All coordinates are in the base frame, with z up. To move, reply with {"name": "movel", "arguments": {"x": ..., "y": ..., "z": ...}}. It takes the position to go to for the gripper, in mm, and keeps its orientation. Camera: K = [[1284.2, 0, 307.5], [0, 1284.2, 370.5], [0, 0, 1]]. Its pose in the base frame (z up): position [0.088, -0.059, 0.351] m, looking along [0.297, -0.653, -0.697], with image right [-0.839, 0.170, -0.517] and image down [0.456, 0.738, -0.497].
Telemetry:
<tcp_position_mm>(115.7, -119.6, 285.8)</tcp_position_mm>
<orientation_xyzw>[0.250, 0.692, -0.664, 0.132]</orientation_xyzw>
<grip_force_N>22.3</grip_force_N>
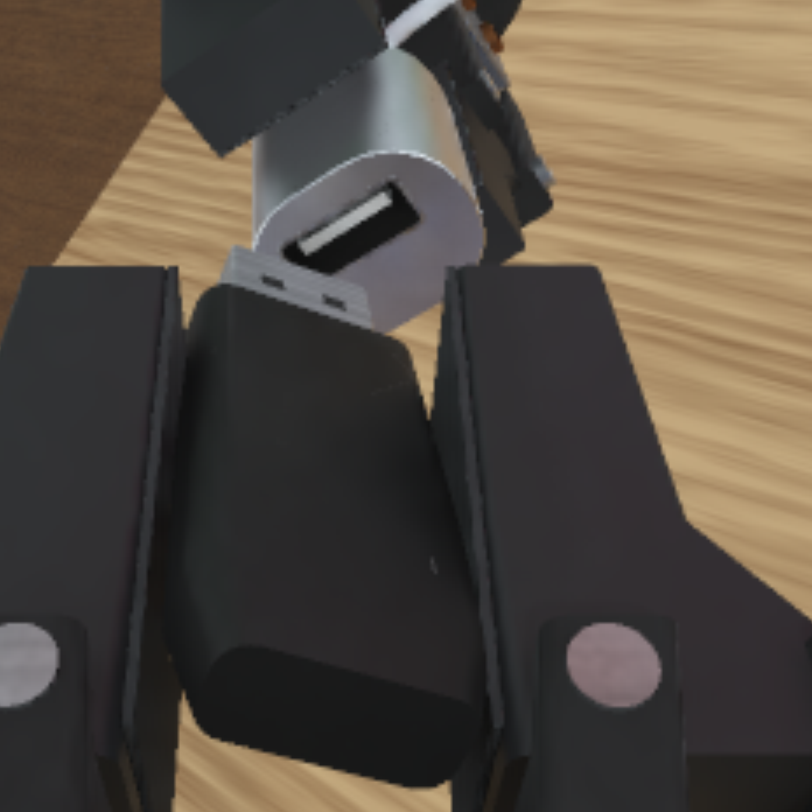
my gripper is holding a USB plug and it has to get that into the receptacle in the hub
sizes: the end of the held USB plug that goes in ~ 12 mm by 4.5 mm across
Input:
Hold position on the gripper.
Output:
{"name": "movel", "arguments": {"x": 115.7, "y": -119.6, "z": 285.8}}
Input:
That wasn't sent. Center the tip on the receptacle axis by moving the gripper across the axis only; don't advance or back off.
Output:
{"name": "movel", "arguments": {"x": 111.7, "y": -118.4, "z": 281.3}}
